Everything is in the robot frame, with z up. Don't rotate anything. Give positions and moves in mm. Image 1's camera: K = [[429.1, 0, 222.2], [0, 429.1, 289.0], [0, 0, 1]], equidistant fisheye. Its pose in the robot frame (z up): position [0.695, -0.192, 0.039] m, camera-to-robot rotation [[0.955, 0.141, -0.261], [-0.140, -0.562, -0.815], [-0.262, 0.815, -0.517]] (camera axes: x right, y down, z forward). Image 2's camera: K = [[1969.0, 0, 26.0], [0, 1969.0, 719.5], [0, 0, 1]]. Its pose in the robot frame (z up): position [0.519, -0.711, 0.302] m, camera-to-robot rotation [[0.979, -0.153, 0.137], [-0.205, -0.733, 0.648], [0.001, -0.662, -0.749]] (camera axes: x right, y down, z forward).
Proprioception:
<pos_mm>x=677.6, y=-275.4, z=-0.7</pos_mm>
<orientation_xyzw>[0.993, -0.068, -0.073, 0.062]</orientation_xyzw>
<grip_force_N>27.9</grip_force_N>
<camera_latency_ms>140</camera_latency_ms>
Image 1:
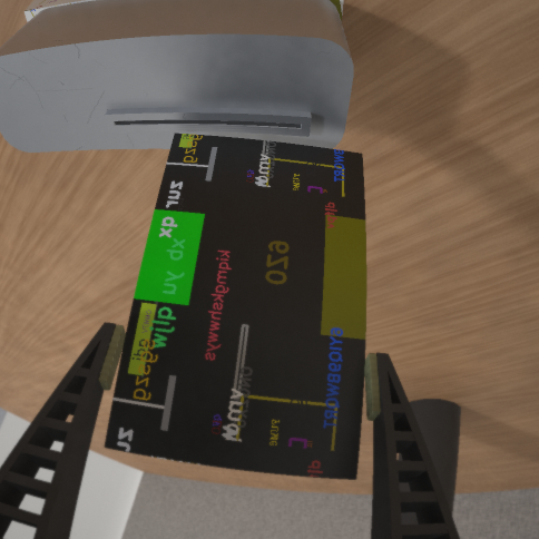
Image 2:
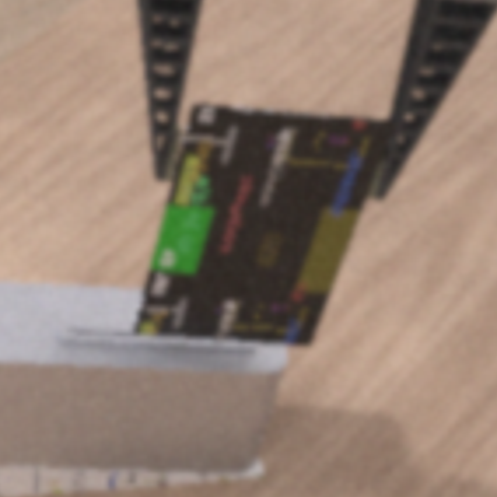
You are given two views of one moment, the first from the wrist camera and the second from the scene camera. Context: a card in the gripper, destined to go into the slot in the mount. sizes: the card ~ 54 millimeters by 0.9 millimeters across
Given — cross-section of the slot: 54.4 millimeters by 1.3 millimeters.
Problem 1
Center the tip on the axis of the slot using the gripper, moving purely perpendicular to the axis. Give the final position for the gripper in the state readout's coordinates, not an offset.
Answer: x=659.8, y=-269.6, z=2.0
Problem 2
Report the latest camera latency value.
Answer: 140 ms
